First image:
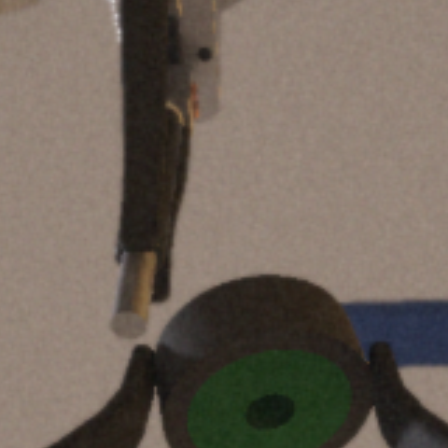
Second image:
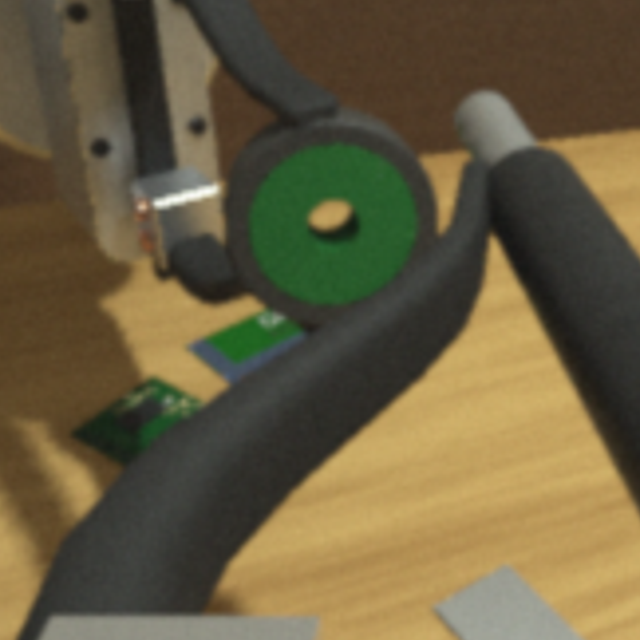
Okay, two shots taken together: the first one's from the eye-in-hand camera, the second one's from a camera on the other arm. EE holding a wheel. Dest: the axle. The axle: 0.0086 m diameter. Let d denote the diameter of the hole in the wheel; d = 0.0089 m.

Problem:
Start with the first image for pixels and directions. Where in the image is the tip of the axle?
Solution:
(128, 326)

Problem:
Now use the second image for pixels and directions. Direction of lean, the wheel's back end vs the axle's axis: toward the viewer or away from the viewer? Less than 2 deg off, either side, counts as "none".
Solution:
away

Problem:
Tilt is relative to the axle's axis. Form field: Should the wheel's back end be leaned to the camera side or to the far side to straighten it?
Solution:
The back end should be leaned 10° to the camera side.

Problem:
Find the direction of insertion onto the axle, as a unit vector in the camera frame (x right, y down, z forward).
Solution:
[0.28, 0.37, -0.89]

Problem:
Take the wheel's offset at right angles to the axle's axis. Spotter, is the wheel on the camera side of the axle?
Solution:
No

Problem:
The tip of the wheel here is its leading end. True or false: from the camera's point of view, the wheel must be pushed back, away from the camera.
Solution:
False

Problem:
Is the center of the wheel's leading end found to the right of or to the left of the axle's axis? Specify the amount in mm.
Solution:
28.1 mm left

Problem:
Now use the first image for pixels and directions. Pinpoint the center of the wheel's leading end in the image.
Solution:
(253, 352)

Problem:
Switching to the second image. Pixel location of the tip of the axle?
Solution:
(483, 120)

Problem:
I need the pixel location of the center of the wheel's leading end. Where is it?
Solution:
(334, 225)

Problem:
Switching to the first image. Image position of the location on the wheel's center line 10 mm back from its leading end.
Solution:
(264, 390)

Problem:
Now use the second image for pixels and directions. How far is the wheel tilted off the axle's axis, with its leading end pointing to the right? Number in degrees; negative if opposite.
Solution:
4

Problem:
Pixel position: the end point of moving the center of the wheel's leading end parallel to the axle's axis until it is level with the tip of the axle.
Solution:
(356, 313)

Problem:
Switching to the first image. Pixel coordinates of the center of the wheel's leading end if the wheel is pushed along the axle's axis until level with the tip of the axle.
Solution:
(253, 252)

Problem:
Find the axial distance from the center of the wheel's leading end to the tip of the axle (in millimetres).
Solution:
30.9

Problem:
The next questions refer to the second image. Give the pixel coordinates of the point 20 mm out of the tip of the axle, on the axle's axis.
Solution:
(456, 76)
